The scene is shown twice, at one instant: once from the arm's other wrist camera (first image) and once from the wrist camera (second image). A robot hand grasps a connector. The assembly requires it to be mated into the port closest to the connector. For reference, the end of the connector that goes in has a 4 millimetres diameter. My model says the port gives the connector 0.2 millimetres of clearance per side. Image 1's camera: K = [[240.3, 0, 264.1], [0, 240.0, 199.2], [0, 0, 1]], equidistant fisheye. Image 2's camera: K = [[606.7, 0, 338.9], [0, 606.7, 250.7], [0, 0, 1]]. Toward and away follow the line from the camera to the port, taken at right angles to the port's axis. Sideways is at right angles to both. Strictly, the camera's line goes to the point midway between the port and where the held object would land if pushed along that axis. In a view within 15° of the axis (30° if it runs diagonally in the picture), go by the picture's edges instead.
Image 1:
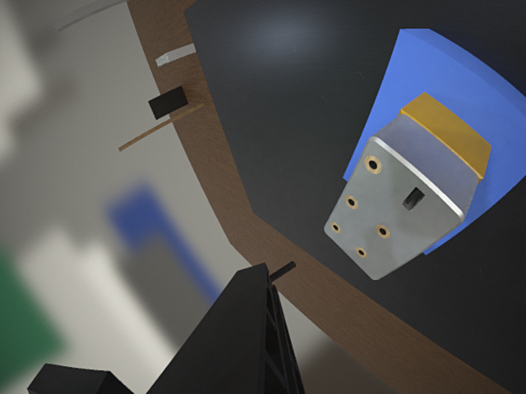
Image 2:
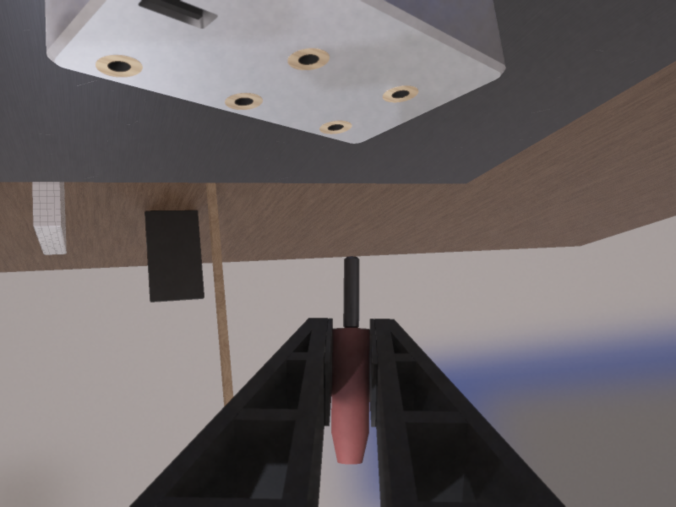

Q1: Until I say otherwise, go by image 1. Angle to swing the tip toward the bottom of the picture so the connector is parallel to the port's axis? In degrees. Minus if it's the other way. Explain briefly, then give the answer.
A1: Tip at (294, 263)
10 mm back along its center line: (280, 272)
If it were straight, that would be at (281, 274)
The difference has a component of 2.0 px toward the top of the picture
At about 1.81 px/mm, that's 2.0 / 1.81 = 1.1 mm
Its back end leans asin(1.1 / 10) = 6° that way, so its tip points toward the bottom of the picture
So: -6
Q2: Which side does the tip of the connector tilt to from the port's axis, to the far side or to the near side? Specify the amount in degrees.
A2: Far side, 4 deg
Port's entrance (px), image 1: (335, 227)
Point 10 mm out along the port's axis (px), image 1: (325, 237)
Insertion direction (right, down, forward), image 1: [0.76, -0.53, 0.36]
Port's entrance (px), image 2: (335, 127)
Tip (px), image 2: (351, 257)
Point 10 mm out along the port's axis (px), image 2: (340, 163)
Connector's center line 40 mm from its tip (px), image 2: (350, 421)
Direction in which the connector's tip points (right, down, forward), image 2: [0.01, -0.98, 0.19]
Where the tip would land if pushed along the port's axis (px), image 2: (335, 128)
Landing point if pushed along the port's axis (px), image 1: (334, 227)
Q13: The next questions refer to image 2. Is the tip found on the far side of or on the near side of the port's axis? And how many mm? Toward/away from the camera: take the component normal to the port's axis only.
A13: Far side, 0.7 mm
